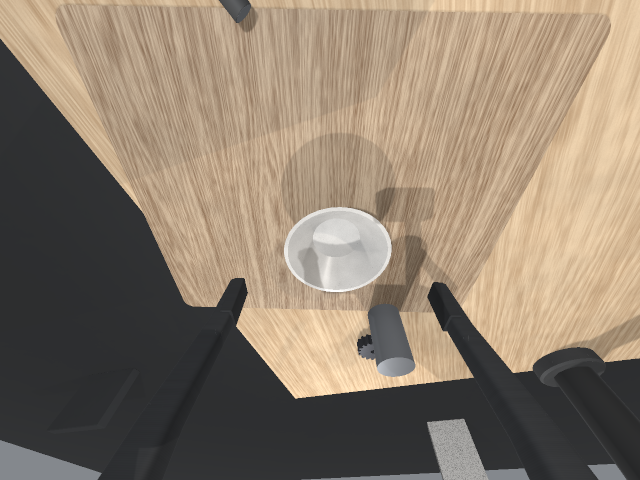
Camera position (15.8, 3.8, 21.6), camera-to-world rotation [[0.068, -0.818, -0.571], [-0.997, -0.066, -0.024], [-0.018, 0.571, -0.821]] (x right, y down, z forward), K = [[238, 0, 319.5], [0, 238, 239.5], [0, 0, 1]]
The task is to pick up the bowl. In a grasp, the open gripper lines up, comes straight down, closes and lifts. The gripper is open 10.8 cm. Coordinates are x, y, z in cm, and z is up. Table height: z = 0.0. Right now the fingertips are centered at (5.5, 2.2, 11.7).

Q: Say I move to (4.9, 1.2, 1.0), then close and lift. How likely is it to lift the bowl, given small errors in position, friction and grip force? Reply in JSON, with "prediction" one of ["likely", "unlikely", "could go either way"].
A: {"prediction": "could go either way"}

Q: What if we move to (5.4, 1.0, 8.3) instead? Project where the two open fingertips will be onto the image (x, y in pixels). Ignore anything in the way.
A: (275, 253) and (428, 256)

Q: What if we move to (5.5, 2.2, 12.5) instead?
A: (242, 296) and (434, 300)
